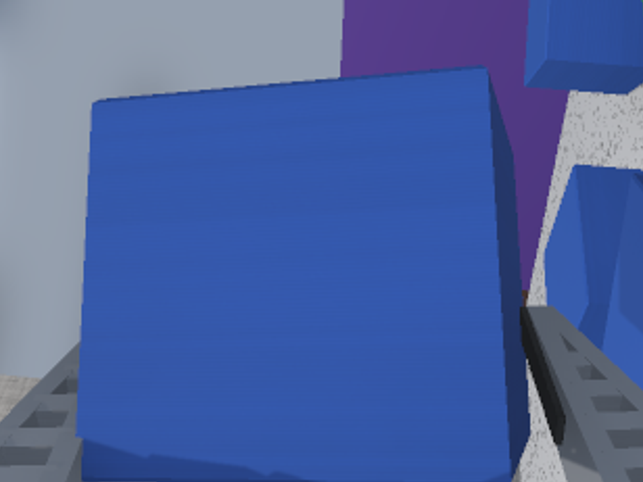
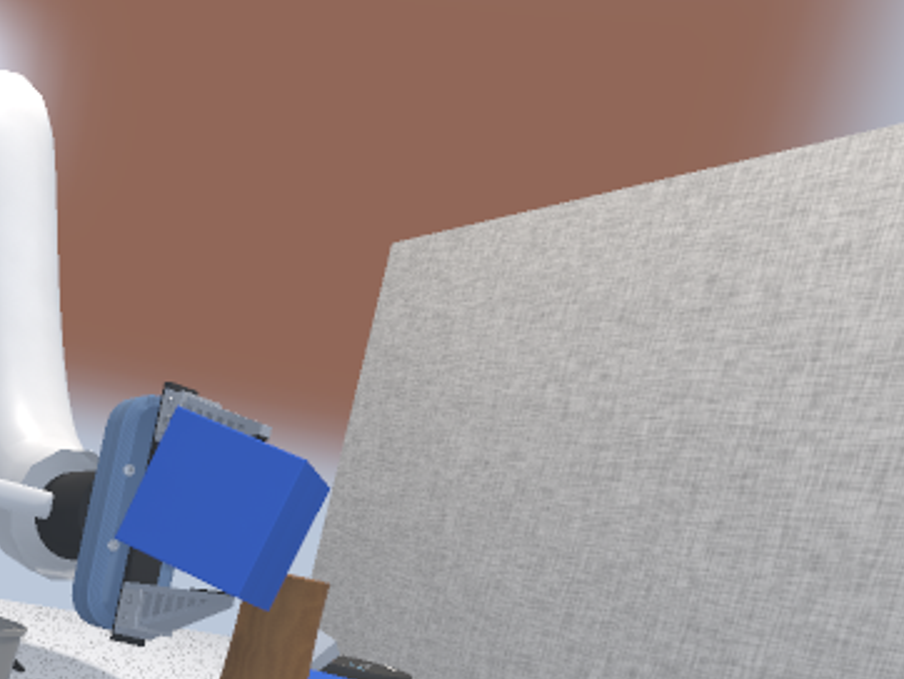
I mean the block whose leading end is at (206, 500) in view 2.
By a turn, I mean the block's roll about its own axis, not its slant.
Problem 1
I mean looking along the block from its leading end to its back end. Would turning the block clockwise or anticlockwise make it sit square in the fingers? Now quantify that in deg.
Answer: 15° anticlockwise
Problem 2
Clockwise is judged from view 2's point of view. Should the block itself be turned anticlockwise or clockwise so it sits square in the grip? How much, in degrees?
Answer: 15° anticlockwise
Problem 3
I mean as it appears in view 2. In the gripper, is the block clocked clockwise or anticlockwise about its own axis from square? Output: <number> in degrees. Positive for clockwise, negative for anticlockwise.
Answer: 15
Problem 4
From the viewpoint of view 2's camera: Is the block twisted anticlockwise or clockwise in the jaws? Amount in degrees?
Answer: 15° clockwise
